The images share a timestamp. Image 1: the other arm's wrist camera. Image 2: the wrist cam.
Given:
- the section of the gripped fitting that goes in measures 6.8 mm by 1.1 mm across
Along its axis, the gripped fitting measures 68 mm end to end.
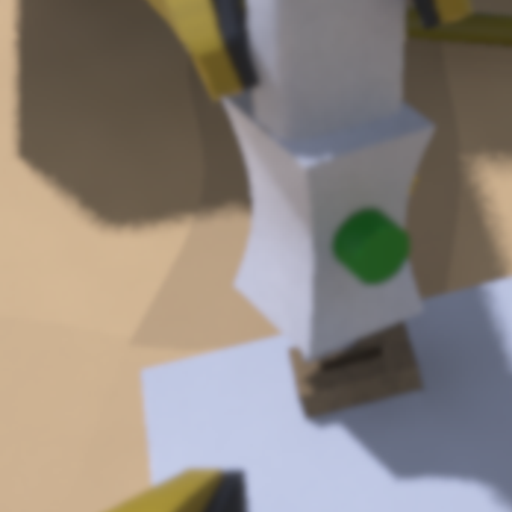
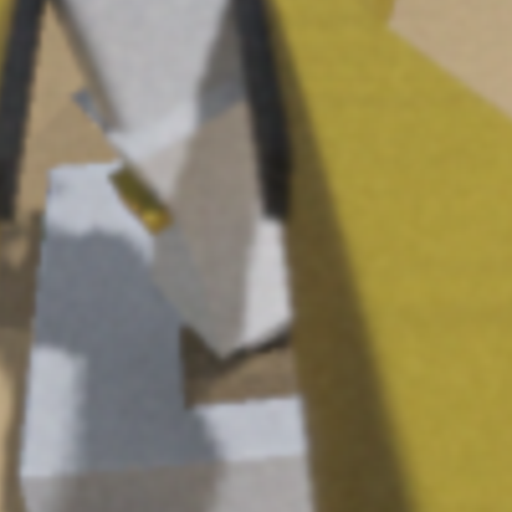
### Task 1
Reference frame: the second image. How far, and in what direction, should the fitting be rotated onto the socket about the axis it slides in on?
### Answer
24.9 degrees clockwise
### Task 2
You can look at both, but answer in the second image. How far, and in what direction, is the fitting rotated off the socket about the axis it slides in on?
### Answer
24.9 degrees counterclockwise
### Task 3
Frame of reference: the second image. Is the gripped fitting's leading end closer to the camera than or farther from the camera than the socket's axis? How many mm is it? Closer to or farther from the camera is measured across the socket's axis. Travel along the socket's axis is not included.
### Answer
0 mm
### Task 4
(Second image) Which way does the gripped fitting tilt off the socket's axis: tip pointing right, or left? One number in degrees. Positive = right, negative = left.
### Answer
12.5
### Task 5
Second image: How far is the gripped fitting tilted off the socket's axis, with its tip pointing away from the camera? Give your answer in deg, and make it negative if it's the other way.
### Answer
2.3
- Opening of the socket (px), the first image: (352, 356)
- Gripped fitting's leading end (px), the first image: (329, 350)
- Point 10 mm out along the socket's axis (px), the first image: (333, 290)
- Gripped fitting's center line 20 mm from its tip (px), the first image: (328, 198)
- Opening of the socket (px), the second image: (251, 345)
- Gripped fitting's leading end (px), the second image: (273, 332)
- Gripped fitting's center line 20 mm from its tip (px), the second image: (211, 174)
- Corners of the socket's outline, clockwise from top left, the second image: (213, 343), (287, 335), (289, 347), (214, 355)
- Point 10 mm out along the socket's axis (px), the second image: (243, 265)
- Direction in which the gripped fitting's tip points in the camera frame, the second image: [0.32, 0.85, 0.42]
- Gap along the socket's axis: 2 mm
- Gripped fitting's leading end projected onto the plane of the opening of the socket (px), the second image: (274, 344)
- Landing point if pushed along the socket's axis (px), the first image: (332, 360)
